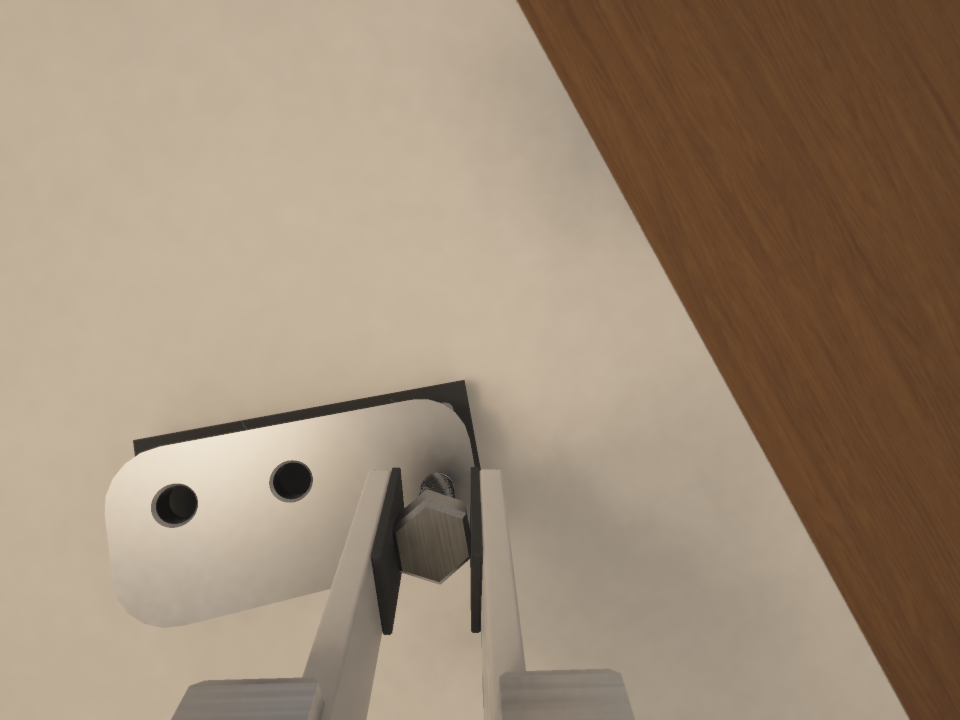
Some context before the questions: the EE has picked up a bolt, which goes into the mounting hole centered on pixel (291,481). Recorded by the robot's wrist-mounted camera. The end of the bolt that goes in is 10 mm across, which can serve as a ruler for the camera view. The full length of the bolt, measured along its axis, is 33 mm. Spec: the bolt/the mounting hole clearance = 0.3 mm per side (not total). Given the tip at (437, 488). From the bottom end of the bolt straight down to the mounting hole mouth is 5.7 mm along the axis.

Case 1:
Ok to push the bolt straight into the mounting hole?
Not yet. Tilt the bolt's rear end 3 deg to the right and 5 deg toward the top of the picture, pivoting on its tip. Move the bolt 42.1 mm to the left and 2.1 mm toward the top of the picture. Then slide it straight in.
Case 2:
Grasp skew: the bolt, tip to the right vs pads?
no
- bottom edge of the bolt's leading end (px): (437, 505)
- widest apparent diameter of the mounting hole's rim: 39 px
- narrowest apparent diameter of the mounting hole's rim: 36 px
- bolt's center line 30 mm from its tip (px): (433, 536)
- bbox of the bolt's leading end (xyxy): [420, 472, 453, 505]
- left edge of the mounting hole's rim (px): (271, 481)
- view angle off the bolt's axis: 19 deg
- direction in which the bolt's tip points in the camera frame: [-0.08, -0.01, 1.00]
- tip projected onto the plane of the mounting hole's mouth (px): (436, 484)
